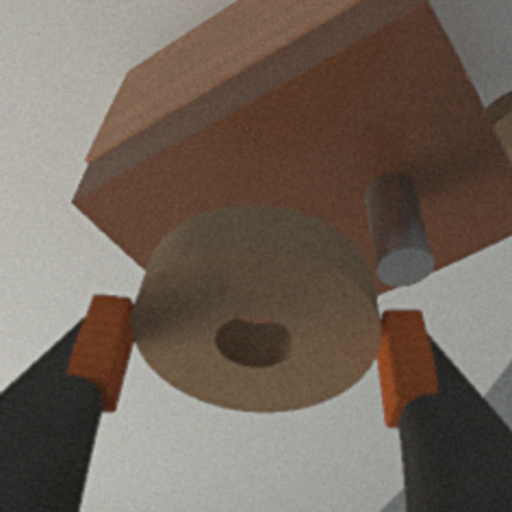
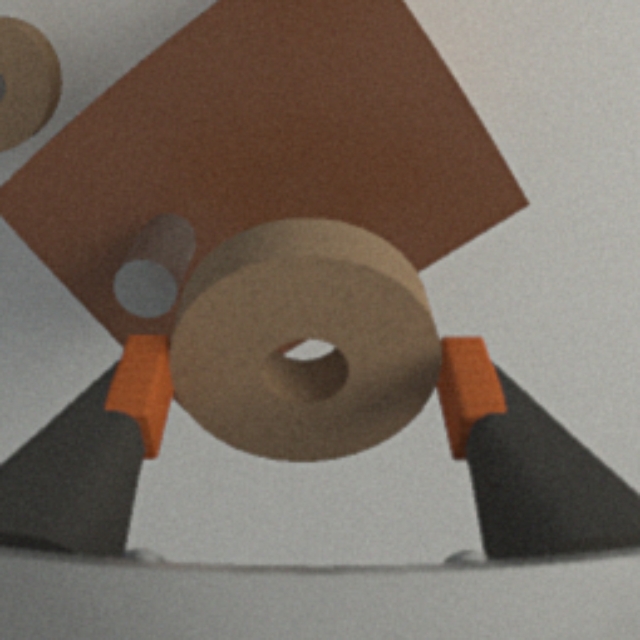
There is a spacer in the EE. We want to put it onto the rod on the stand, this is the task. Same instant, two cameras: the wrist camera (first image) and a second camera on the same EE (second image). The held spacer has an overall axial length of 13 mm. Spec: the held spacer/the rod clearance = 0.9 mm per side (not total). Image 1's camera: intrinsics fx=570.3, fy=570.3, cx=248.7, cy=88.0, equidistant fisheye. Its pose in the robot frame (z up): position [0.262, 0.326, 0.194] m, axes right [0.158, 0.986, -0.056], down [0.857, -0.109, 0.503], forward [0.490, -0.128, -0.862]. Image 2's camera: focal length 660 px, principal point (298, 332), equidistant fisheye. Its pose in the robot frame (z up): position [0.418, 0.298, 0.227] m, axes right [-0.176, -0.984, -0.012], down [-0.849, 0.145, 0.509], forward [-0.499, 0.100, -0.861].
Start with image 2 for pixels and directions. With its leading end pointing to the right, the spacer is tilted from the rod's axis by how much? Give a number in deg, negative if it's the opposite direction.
-3.6
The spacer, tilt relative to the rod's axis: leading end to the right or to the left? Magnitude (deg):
Left, 3.6°
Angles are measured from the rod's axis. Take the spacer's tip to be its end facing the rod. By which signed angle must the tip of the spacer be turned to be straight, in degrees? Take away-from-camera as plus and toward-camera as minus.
+6.6°
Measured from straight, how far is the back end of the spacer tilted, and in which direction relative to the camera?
6.6°, away from the camera
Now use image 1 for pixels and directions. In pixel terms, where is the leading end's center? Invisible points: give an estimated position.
(259, 298)
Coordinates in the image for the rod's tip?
(405, 268)
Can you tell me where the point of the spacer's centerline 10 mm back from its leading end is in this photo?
(255, 332)
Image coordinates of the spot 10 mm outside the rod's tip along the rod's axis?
(411, 301)
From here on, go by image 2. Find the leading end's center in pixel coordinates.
(304, 329)
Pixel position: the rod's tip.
(145, 289)
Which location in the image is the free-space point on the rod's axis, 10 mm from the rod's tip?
(134, 312)
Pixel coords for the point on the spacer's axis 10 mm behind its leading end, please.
(305, 362)
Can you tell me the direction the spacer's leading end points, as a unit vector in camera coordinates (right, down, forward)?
[-0.02, -0.61, 0.79]
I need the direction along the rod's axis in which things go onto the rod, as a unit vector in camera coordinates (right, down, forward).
[0.01, -0.51, 0.86]
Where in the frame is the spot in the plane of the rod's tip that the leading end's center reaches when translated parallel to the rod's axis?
(304, 300)
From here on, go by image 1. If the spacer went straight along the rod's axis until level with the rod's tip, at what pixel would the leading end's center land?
(261, 257)
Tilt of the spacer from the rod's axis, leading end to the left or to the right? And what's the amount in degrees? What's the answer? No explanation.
Right, 0.5°
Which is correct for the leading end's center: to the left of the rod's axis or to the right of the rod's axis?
Left
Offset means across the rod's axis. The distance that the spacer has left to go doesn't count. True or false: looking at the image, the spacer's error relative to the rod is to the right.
False
